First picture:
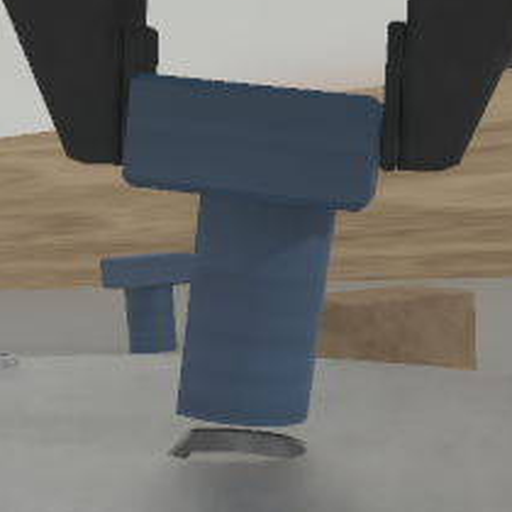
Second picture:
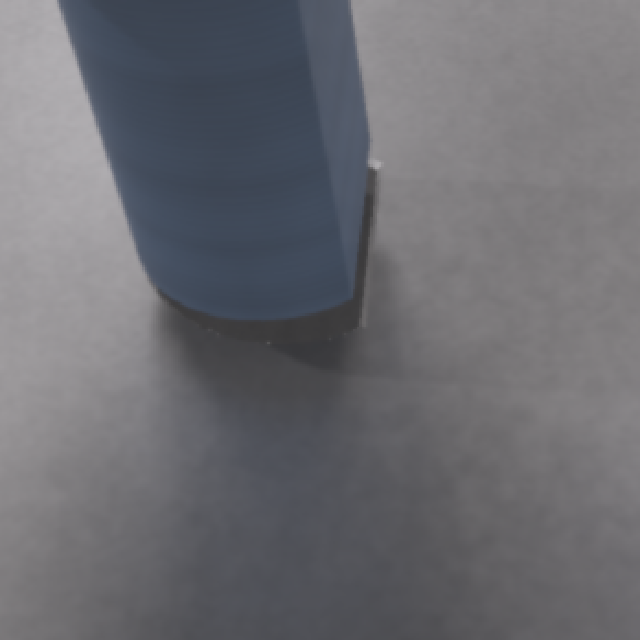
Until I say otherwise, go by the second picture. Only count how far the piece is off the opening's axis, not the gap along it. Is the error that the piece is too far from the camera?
No
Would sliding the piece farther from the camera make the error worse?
No
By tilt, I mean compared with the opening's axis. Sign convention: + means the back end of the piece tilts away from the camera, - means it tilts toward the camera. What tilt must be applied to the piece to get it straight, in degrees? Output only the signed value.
-2
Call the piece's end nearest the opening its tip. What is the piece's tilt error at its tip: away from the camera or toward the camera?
The tip is off by 2° toward the camera.
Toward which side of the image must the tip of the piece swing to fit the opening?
Left
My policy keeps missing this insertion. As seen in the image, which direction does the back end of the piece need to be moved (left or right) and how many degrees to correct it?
Right, 5 degrees
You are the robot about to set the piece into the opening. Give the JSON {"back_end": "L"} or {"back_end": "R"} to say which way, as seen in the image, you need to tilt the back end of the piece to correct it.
{"back_end": "R"}
